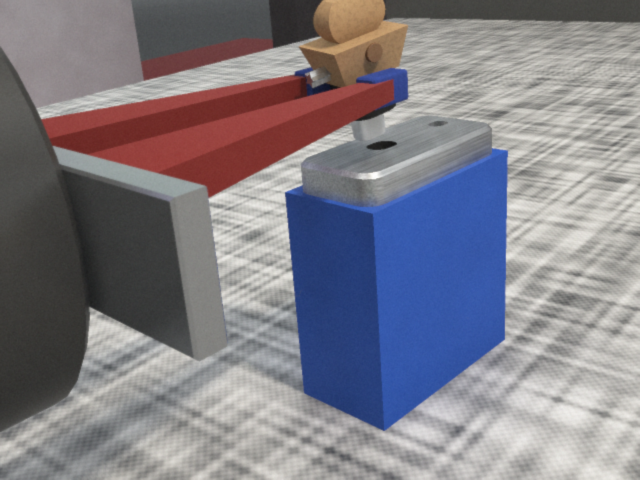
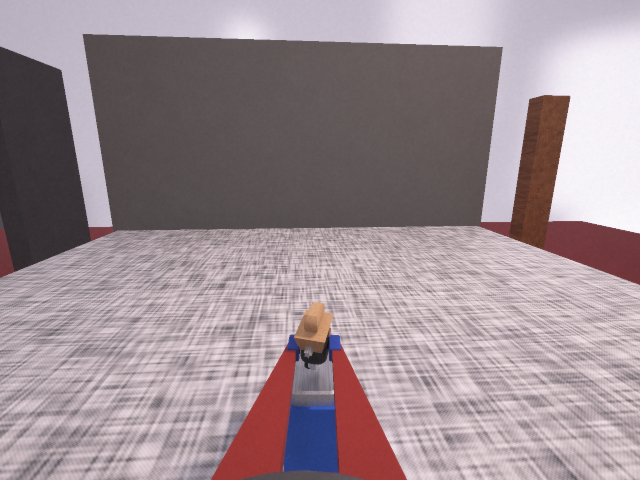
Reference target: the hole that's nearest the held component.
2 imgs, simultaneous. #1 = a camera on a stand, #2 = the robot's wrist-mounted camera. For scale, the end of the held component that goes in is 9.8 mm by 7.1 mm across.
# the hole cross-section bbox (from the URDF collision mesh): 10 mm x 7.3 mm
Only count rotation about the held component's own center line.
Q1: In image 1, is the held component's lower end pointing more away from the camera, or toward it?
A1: away
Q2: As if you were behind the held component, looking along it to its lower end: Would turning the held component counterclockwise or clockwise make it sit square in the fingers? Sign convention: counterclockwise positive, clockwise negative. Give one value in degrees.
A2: 13
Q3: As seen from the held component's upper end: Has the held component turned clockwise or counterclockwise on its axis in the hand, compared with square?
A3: clockwise
